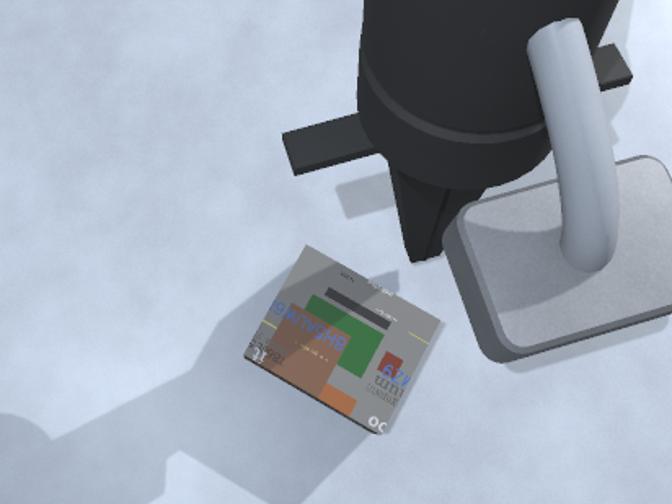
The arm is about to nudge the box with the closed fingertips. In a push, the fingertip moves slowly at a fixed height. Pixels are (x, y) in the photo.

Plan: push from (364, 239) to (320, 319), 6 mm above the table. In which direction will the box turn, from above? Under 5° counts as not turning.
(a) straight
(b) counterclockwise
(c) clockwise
b
